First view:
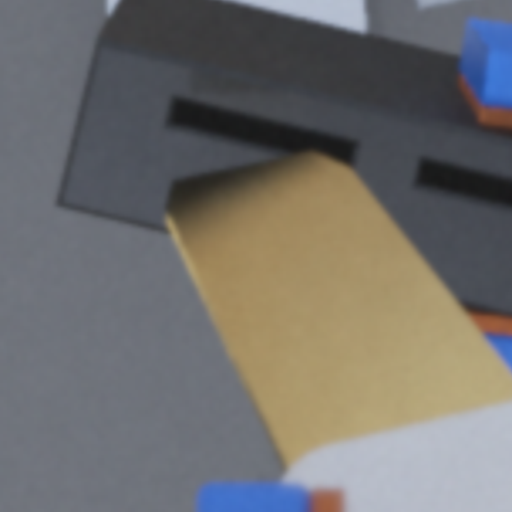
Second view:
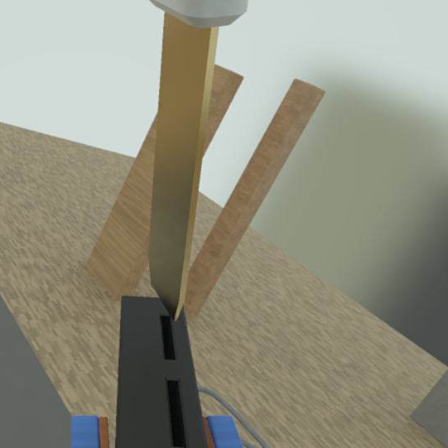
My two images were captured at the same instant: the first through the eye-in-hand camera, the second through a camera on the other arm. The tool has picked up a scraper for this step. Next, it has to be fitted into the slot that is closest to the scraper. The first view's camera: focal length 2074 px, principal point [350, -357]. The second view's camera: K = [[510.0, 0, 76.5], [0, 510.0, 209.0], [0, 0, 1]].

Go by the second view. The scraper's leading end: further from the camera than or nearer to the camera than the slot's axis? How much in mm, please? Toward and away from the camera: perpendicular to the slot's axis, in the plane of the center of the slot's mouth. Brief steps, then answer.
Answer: The second view: leading end at [163, 301], slot at [167, 334]
The first view: leading end at [243, 168], slot at [262, 134]
Let g be the gap along the axis, d the offset away from the second view's camera, and s the offset to the right in the second view
s ≈ -1.8 mm
In the second view it looks 7.6 mm out along the axis: 0.82 g + 0.57 d = 7.6
In the first view it looks -1.5 mm across the axis (right is positive): -0.97 d + 0.26 s = -1.5
Solving: g = 8.5 mm, d = 1.1 mm
So: Further, 1.1 mm
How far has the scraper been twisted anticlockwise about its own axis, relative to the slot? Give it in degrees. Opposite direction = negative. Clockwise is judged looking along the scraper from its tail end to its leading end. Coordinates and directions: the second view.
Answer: 22
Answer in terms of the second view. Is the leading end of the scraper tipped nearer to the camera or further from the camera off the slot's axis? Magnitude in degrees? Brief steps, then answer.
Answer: If it were straight, the scraper would be seen about 59° from end-on
It's seen about 46° from end-on
Its tail end leans 59 - 46 = 13° nearer to the camera, so its leading end points further from the camera
So: Further, 13 deg
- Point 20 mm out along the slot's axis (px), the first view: [258, 185]
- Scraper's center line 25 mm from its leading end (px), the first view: [300, 260]
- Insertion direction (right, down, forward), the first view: [-0.02, 0.01, 1.00]
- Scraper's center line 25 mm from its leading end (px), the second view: [171, 216]
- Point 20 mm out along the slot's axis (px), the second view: [174, 261]
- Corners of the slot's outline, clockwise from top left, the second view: [160, 314], [170, 314], [175, 359], [165, 358]
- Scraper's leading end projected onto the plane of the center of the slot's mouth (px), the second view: [160, 331]
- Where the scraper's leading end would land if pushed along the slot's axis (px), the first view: [245, 147]
